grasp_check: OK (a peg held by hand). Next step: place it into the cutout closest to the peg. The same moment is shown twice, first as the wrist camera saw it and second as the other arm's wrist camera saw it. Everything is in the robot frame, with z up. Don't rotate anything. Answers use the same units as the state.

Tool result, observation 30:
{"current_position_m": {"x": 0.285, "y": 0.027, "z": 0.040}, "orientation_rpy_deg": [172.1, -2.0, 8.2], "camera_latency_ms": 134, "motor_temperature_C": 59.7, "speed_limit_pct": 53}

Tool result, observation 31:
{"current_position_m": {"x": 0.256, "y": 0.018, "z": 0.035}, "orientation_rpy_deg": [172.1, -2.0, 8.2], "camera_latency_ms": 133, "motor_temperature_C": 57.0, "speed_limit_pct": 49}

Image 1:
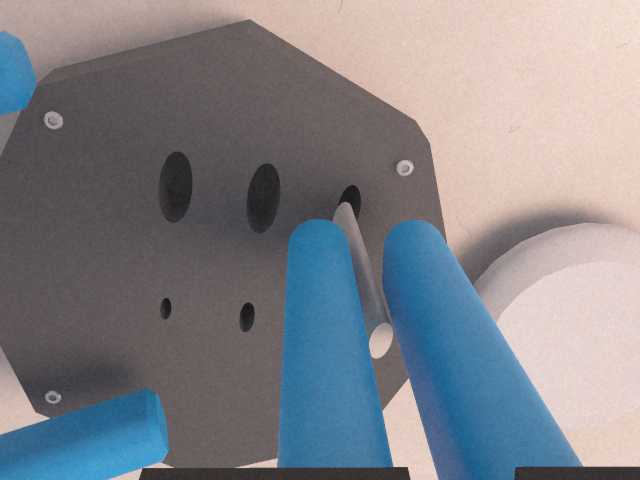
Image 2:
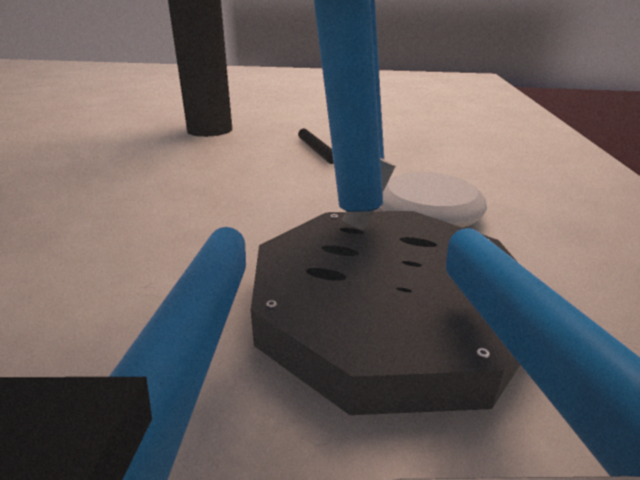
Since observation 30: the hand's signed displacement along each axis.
{"x": -0.029, "y": -0.009, "z": -0.005}
